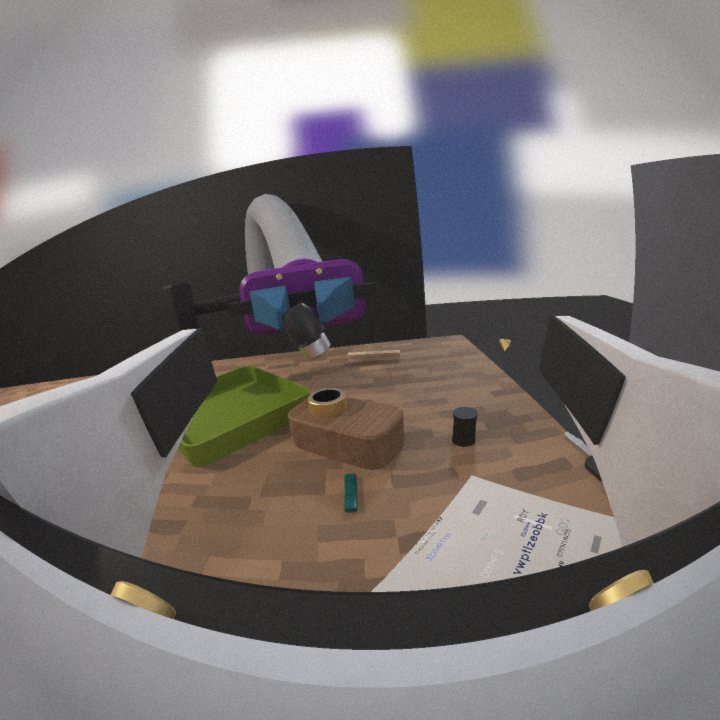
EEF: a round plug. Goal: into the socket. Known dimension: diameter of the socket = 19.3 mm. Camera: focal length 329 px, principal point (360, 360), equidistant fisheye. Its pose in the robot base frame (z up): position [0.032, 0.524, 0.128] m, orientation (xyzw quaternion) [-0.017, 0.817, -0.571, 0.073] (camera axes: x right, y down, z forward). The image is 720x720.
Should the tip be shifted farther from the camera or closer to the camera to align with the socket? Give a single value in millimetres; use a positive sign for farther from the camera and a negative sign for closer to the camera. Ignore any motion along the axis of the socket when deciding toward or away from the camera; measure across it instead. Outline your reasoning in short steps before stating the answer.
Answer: Tip at (319, 354), socket at (326, 395)
Gap along the axis ≈ 28.8 mm
Pushed straight in, it lands at (325, 394)
Its miss has a component of 1.1 px farther from the camera
Scale that way ≈ 0.62 px/mm
Offset = 1.1 / 0.62 = 1.8 mm
So: -1.8

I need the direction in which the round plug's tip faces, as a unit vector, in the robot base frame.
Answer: [-0.35, -0.09, -0.93]

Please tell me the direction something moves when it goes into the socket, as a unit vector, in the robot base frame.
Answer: [0.00, 0.00, -1.00]

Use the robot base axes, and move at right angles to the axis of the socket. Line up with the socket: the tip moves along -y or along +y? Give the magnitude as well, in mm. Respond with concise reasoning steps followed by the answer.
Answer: Move right ≈ 0.3 mm, along [-0.96, -0.27, 0.00]
Move farther from the camera ≈ -1.8 mm, along [0.27, -0.96, 0.00]
y: 0.3 × -0.27 + -1.8 × -0.96 = 1.6 mm
So: 1.6 mm +y

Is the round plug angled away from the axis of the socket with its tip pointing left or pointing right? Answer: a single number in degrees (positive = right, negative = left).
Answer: 21

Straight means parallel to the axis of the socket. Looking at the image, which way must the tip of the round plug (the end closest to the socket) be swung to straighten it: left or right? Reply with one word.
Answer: left
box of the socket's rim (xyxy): [312, 389, 340, 402]
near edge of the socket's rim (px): (327, 401)
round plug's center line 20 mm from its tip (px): (304, 328)
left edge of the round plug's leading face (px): (310, 359)
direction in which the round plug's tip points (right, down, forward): [0.45, 0.82, 0.35]
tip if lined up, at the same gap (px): (320, 355)
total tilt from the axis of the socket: 21 degrees
